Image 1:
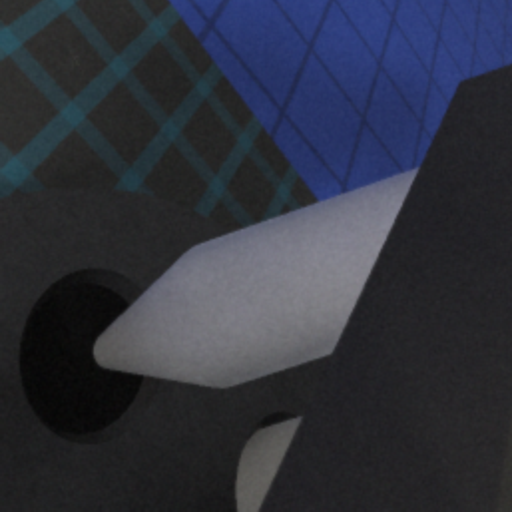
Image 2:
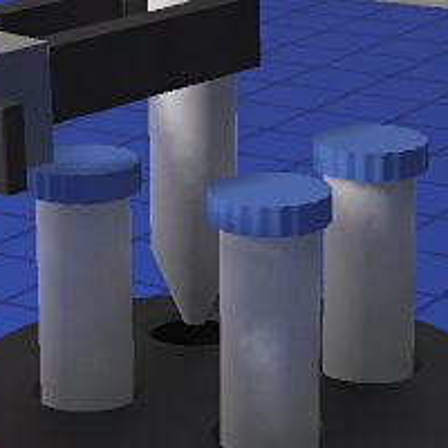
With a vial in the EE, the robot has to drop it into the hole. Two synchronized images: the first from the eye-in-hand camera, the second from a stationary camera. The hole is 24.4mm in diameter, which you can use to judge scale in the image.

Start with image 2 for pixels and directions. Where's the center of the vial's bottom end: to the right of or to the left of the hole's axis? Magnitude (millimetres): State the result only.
0.0 mm
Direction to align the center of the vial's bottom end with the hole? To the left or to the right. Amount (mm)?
0.0 mm
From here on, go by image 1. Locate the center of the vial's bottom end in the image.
[108, 350]
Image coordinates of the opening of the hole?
[98, 352]
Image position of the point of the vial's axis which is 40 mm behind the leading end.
[321, 278]
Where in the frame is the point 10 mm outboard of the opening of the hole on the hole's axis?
[150, 334]
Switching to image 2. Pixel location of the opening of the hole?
[194, 327]
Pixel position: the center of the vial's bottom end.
[194, 321]
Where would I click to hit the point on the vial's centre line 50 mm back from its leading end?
[193, 146]
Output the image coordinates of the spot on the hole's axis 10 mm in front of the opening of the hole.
[194, 293]
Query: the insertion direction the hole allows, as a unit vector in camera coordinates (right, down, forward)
[0.02, 0.98, 0.22]
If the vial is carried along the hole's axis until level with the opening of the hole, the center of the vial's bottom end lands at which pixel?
[194, 327]
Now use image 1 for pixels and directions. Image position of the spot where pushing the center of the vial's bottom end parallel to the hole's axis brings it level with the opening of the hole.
[98, 353]
